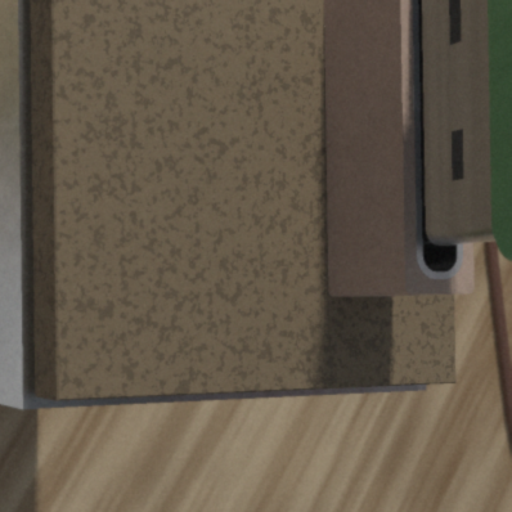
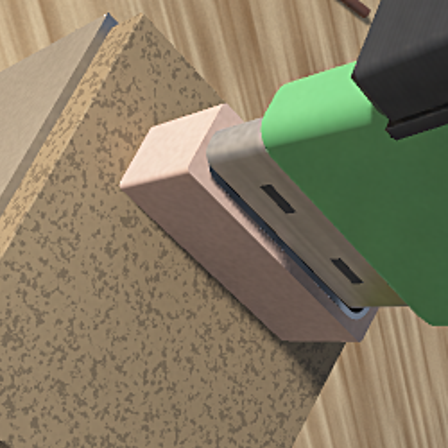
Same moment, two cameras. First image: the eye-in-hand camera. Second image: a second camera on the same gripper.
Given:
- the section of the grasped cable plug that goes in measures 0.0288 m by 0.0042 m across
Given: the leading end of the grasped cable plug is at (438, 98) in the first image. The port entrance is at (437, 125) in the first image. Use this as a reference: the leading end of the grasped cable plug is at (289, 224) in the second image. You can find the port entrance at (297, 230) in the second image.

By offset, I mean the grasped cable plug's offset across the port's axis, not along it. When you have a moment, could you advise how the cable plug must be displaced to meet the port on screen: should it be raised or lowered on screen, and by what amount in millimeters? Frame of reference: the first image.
Lowered, 2.6 mm
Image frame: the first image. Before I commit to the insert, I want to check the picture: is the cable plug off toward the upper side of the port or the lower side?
It's off toward the upper side in the picture.
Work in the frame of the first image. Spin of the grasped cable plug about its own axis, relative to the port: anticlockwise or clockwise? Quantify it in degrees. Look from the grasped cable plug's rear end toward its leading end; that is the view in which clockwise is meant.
0°
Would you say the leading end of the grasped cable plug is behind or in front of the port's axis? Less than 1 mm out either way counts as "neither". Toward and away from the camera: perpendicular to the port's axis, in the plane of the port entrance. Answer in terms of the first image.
neither
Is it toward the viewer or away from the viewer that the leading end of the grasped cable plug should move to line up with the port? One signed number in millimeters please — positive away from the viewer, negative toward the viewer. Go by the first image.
0.4
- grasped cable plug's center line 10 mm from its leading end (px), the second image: (376, 212)
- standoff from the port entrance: 1.1 mm
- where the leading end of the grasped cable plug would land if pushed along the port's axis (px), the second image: (280, 225)
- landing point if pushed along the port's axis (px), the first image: (429, 101)
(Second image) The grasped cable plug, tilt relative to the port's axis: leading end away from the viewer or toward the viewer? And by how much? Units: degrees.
0°
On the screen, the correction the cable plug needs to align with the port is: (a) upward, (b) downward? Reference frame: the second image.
(b) downward
